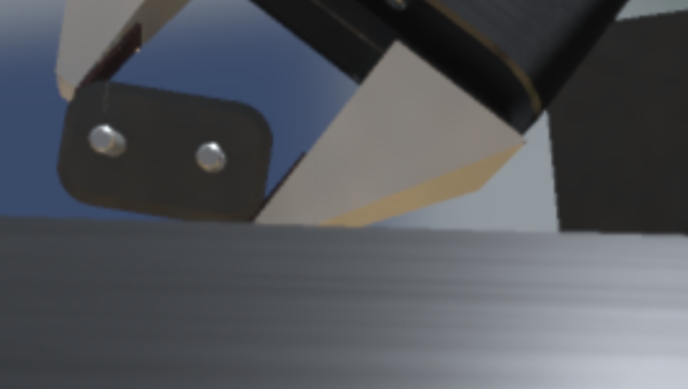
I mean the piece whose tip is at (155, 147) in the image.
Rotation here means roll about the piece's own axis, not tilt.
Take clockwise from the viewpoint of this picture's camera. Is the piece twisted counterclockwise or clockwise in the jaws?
Counterclockwise

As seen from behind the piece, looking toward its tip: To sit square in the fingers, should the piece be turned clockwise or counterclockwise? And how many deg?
29° counterclockwise

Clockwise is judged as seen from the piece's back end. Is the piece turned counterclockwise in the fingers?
No
